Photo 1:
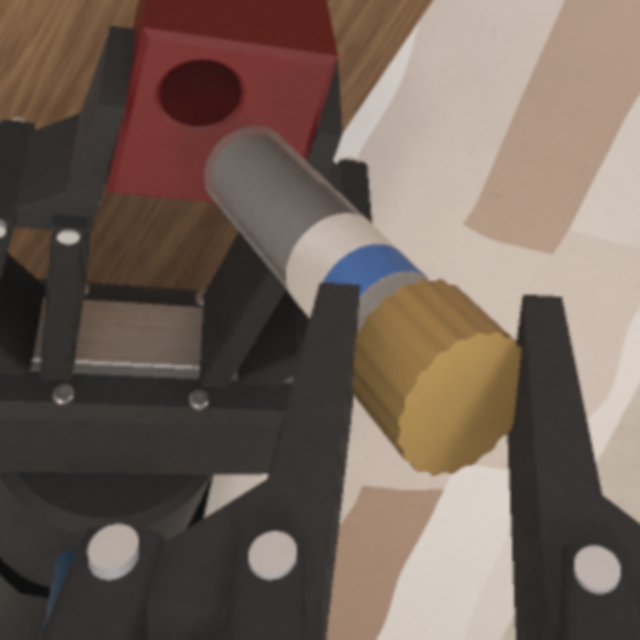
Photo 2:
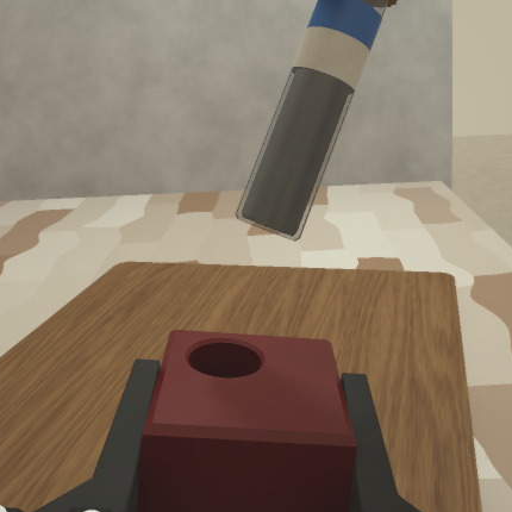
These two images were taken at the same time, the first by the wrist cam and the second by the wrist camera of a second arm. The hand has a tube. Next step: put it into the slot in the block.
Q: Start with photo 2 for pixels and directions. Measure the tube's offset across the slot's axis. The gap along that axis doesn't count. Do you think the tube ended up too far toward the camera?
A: No

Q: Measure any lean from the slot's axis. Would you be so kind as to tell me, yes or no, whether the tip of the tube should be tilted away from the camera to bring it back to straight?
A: Yes

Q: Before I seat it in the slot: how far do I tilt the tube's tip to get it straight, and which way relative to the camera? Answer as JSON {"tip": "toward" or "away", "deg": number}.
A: {"tip": "away", "deg": 16}

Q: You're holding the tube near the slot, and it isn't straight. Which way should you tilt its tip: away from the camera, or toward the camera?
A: away

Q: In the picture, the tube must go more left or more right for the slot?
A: More left

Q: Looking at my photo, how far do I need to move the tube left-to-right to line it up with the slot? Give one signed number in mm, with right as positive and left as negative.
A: -7 mm

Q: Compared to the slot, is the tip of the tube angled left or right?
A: Left.
